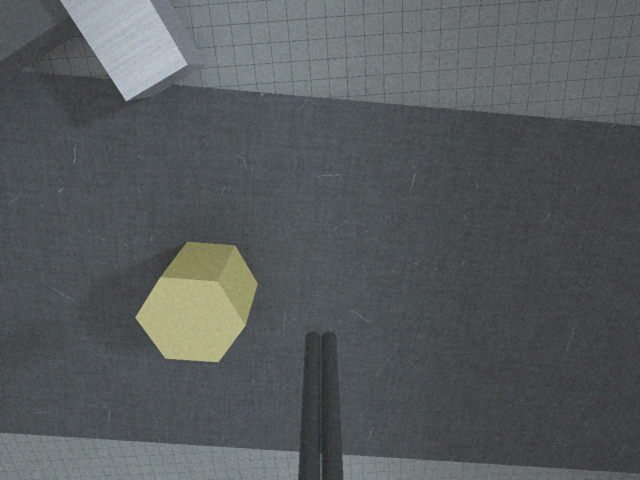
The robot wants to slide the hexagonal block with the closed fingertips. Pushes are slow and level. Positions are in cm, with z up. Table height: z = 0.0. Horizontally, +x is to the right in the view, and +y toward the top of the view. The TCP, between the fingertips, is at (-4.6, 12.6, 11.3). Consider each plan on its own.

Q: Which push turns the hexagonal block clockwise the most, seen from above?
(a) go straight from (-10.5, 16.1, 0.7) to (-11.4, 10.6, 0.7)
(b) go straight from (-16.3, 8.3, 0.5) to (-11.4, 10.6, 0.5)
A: (b)

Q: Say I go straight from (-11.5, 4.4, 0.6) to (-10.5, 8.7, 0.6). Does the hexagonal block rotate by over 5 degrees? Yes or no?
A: No

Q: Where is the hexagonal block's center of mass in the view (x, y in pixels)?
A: (202, 299)
